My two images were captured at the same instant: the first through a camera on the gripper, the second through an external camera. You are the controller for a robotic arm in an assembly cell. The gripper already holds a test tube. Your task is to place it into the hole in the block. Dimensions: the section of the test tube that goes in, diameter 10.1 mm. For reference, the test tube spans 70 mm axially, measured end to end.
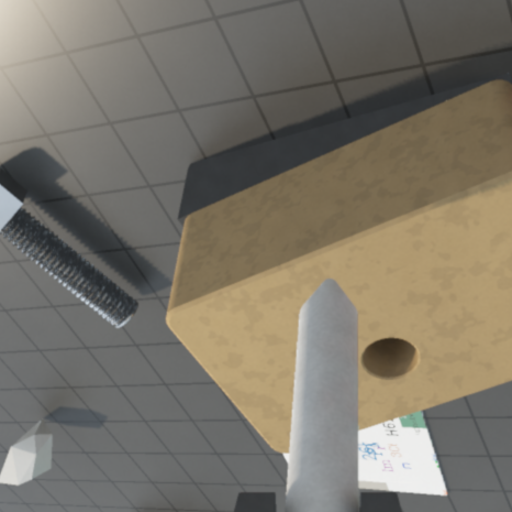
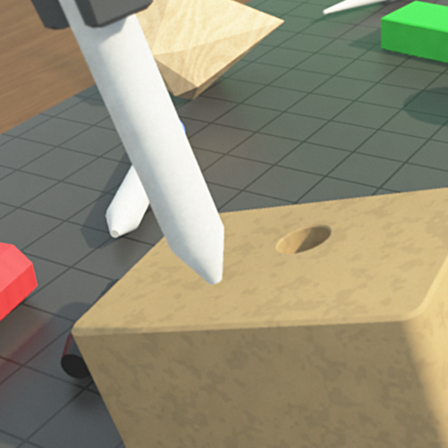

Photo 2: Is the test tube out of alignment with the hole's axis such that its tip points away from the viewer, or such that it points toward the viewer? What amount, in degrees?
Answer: Away, 2.2 degrees

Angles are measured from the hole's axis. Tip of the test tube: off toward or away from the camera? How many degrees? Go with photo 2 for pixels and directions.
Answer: Away, 2.2°

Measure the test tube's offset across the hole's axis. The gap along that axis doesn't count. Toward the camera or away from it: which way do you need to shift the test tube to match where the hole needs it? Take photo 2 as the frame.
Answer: Away

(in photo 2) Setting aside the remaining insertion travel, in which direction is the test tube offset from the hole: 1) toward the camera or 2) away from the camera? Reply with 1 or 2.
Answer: 1
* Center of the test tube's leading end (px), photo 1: (329,284)
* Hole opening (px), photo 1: (390,359)
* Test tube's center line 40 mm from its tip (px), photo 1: (324,453)
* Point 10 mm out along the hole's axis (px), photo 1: (393,394)
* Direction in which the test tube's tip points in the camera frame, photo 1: [0.03, -0.64, 0.77]
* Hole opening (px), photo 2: (303,238)
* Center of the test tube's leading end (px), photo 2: (215,280)
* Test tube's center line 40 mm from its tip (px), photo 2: (128,79)
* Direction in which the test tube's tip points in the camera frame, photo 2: [0.31, 0.86, 0.42]
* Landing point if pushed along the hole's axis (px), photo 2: (231,321)
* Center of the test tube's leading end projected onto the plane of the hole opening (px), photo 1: (329,252)
